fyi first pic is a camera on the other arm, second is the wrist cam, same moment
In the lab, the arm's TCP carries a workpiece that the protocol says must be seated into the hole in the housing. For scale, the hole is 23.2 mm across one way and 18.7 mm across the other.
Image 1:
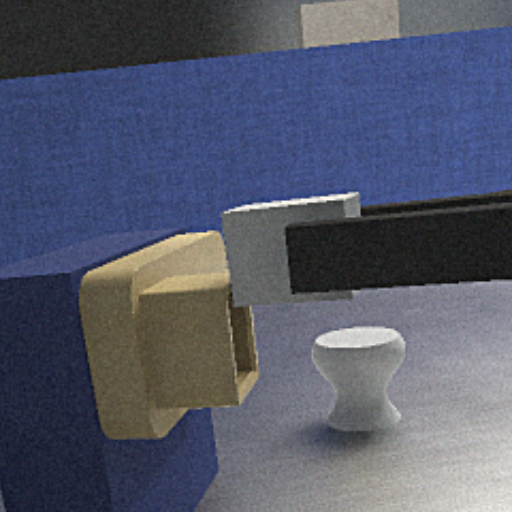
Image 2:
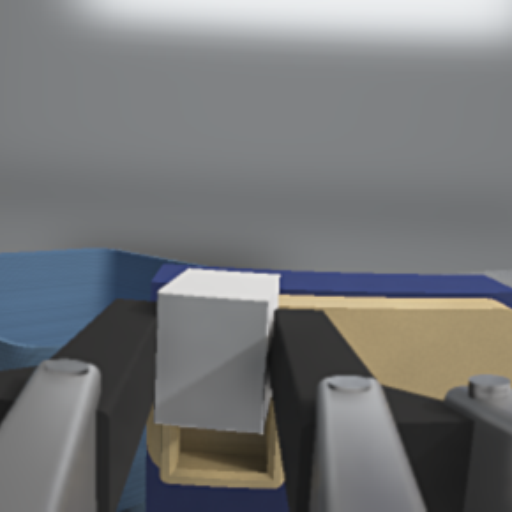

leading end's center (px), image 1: [239, 254]
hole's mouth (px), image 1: [243, 336]
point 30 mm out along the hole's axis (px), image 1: [363, 329]
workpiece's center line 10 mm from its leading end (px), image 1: [278, 251]
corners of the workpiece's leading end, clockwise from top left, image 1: [220, 212], [244, 205], [256, 292], [233, 306]
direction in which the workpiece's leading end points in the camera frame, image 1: [-0.94, 0.02, 0.34]
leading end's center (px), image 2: [231, 327]
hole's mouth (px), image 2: [223, 422]
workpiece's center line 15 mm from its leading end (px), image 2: [221, 344]
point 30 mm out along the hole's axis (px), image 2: [220, 483]
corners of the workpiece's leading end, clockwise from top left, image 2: [188, 268], [279, 274], [273, 384], [184, 377]
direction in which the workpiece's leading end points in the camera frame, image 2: [0.06, 0.11, 0.99]
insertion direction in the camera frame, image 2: [-0.04, 0.08, 1.00]
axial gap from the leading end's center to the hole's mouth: 1.2 mm
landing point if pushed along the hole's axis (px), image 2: [231, 325]
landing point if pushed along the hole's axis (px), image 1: [234, 255]
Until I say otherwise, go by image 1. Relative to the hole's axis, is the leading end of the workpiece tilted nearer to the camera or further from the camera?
further
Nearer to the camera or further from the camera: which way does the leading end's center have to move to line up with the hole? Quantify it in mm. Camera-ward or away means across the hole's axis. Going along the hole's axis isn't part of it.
3.0 mm further
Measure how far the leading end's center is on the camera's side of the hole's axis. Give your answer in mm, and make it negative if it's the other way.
3.0
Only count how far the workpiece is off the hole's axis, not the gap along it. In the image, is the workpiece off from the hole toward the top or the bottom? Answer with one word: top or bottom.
top
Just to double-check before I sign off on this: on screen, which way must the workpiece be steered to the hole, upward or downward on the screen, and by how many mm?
Downward, 20.1 mm
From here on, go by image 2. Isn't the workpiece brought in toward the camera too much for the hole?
Yes
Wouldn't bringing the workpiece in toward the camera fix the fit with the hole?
No
